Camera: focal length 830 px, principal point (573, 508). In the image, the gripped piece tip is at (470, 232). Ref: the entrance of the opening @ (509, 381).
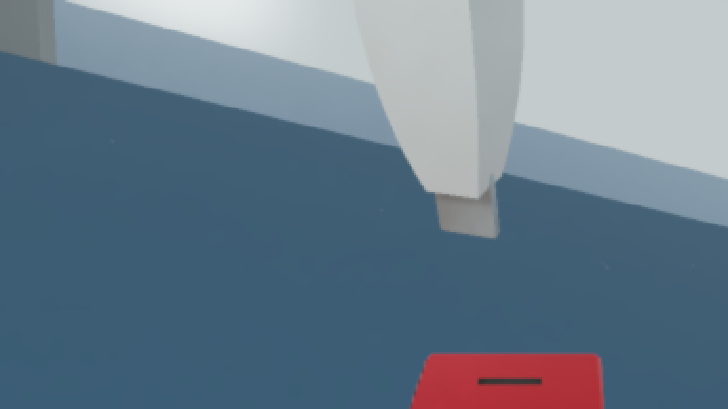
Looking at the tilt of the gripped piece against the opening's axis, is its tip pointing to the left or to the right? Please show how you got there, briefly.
Tip at (470, 232)
10 mm back along its center line: (457, 129)
If it were straight, that would be at (462, 124)
The difference has a component of 4.9 px to the left
At about 10.78 px/mm, that's 4.9 / 10.78 = 0.5 mm
Its tail end leans asin(0.5 / 10) = 3° that way, so its tip points to the right
=> right
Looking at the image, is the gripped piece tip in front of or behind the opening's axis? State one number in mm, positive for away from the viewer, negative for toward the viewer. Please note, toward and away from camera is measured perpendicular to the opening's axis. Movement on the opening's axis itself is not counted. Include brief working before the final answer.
Tip at (470, 232), opening at (509, 381)
Gap along the axis ≈ 15.9 mm
Pushed straight in, it lands at (480, 375)
Its miss has a component of 7.3 px away from the viewer
Scale that way ≈ 4.01 px/mm
Offset = 7.3 / 4.01 = 1.8 mm
=> 1.8
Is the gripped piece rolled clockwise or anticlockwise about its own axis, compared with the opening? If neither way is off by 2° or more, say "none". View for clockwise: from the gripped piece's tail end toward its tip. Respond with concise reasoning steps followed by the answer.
Across its tip, its midline runs from (442, 228) to (498, 236)
Matched to the opening, that would run from (439, 233) to (500, 231)
So it's rolled about 21° clockwise
=> clockwise
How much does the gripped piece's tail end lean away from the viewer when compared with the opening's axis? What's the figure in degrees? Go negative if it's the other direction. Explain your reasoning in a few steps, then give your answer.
If it were straight, the gripped piece would be seen about 73° from end-on
It's seen about 65° from end-on
Its tail end leans 73 - 65 = 8° toward the viewer, so its tip points away from the viewer
=> -8
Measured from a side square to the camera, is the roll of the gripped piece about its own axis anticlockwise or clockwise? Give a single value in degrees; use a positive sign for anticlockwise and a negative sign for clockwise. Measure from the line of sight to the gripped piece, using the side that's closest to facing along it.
-29
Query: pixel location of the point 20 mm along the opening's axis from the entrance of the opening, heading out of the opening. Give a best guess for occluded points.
(500, 193)
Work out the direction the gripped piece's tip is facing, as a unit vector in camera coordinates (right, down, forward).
[0.03, 0.72, 0.69]
